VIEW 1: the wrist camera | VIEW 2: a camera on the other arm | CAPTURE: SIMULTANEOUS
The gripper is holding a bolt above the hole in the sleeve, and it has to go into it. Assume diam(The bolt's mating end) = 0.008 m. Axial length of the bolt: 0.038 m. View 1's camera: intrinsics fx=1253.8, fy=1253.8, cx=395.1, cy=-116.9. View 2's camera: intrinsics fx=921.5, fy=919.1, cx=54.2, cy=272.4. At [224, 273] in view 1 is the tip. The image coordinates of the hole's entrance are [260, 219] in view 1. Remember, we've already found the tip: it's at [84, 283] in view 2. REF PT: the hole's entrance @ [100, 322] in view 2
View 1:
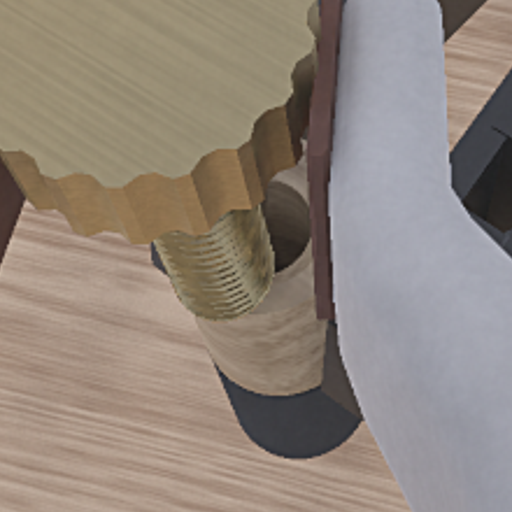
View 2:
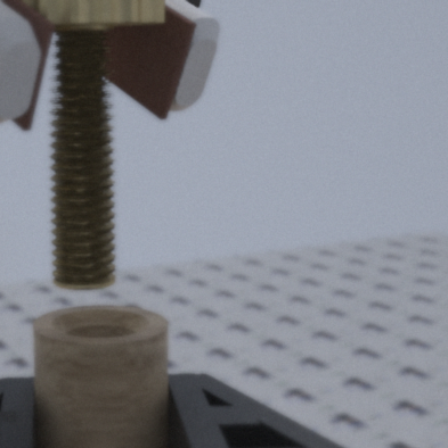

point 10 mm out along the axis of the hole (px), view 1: [246, 166]
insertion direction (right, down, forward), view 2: [0.02, 0.97, 0.23]

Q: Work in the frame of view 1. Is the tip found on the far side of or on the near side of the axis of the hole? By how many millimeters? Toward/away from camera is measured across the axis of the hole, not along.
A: near side, 4.7 mm

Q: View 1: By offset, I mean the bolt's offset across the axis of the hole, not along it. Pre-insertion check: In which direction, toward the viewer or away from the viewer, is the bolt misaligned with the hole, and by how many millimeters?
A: Toward the viewer, 4.7 mm

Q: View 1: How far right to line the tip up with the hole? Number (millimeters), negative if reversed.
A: +3.8
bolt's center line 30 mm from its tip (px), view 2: [80, 26]
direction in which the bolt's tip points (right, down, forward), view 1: [0.01, 0.61, 0.79]
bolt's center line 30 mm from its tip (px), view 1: [161, 86]

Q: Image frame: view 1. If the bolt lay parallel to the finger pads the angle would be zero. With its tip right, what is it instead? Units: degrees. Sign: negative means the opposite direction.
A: 0
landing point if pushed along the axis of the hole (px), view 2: [84, 309]
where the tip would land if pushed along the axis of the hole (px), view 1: [229, 288]
